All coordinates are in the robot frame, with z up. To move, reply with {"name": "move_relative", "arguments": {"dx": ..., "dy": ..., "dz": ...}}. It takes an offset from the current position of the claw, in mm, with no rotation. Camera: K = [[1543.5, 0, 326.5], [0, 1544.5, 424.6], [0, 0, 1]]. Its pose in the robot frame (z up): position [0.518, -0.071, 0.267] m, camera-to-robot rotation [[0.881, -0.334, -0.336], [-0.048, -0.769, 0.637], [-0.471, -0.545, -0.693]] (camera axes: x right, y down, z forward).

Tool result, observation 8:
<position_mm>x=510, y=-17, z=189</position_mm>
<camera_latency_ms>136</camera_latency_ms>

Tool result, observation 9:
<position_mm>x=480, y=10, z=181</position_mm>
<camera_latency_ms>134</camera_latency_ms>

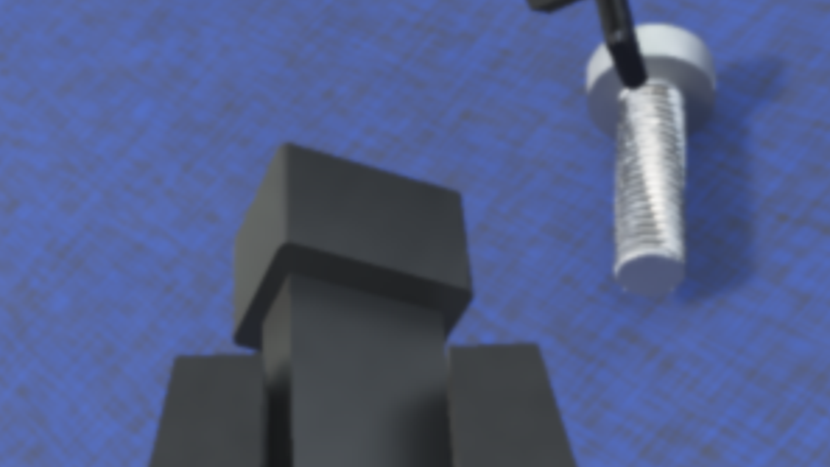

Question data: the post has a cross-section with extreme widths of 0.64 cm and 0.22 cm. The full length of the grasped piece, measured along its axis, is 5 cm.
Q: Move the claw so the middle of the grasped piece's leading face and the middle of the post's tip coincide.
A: {"name": "move_relative", "arguments": {"dx": 27, "dy": 1, "dz": 2}}
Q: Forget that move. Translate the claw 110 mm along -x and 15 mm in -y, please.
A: {"name": "move_relative", "arguments": {"dx": -110, "dy": -15, "dz": 0}}
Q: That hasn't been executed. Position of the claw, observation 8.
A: x=510, y=-17, z=189
